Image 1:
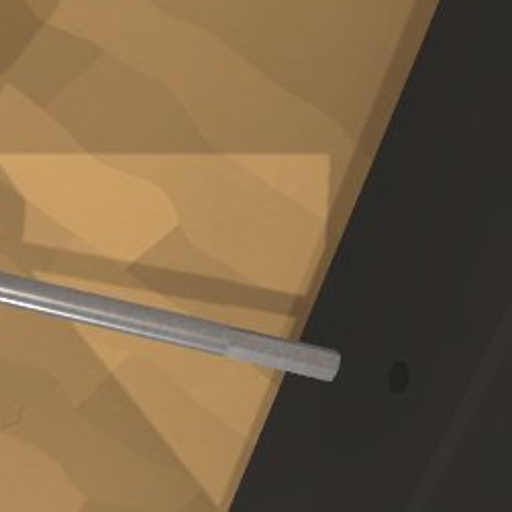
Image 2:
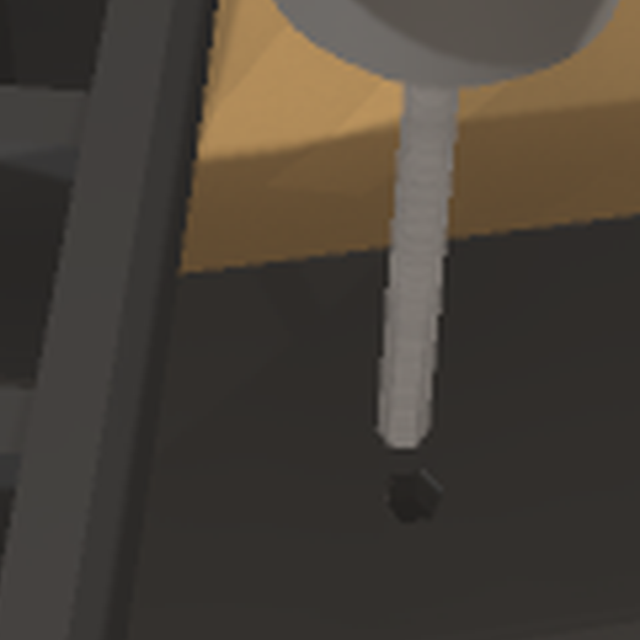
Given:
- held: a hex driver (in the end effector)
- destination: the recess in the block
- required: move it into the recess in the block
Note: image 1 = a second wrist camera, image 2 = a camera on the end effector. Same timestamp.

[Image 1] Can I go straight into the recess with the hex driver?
Not yet. Tilt the hex driver's back end 7.8 degrees down in the image and 12.2 degrees toward the camera, pivoting on its tip. Roll it 16.3 degrees counterclockwise, as seen from its back end. Shift the hex driver 2.1 mm toward the camera. Then push it straight in.
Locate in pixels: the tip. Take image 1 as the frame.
[335, 366]
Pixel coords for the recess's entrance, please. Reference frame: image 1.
[396, 377]
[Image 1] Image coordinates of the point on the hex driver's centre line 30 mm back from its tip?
[13, 290]
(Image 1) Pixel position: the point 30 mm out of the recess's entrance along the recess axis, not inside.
[76, 344]
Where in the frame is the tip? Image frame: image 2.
[402, 432]
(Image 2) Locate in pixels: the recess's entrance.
[412, 496]
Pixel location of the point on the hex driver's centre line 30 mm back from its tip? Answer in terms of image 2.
[434, 55]
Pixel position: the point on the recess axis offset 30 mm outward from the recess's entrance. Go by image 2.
[472, 242]
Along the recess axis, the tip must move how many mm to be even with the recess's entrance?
4.7 mm
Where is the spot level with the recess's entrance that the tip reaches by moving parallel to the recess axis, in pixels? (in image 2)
[394, 467]
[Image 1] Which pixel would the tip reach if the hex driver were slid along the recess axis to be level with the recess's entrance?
[384, 371]
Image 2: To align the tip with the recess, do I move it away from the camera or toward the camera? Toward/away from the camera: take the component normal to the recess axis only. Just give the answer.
toward
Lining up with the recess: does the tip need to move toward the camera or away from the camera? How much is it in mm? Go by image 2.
toward, 1.6 mm
